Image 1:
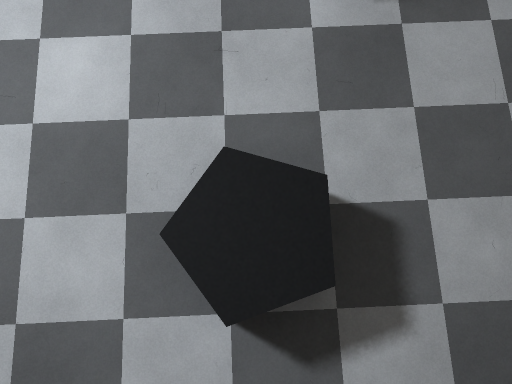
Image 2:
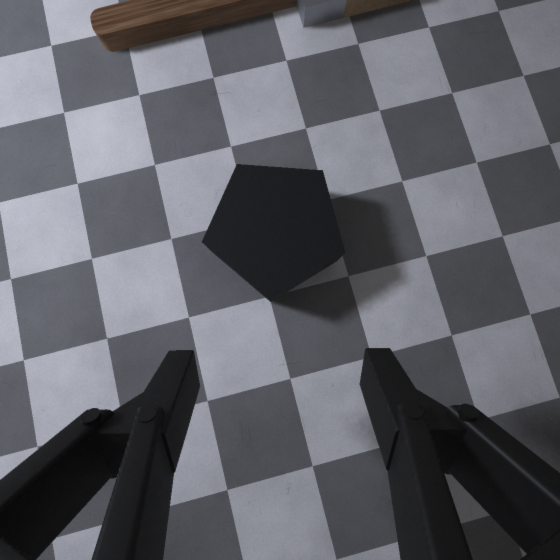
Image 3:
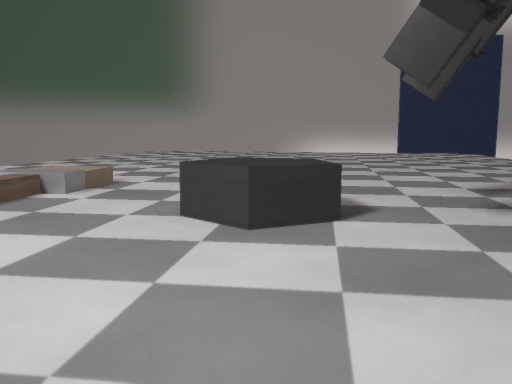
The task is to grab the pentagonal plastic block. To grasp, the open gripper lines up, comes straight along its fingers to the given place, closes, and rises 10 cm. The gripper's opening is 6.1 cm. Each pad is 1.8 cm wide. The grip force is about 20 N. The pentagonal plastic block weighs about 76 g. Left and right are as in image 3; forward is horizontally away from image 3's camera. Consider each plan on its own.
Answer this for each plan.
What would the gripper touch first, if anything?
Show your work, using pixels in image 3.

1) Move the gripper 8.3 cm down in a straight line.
Path of the gripper's tip: [413, 83] to [404, 281]
Height above the table: 5.8 cm to -2.5 cm
After 5.3 cm, a finger hits the table at [422, 241].
Answer: The table

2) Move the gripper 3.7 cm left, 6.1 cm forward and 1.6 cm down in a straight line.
Path of the gripper's tip: [413, 83] to [306, 125]
Height above the table: 5.8 cm to 4.2 cm
Nothing is in the way.
Answer: Nothing

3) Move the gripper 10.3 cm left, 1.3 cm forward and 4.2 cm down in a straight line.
Path of the gripper's tip: [413, 83] to [166, 180]
Height above the table: 5.8 cm to 1.7 cm
After 7.6 cm, a finger hits the pentagonal plastic block at [285, 159].
Answer: The pentagonal plastic block
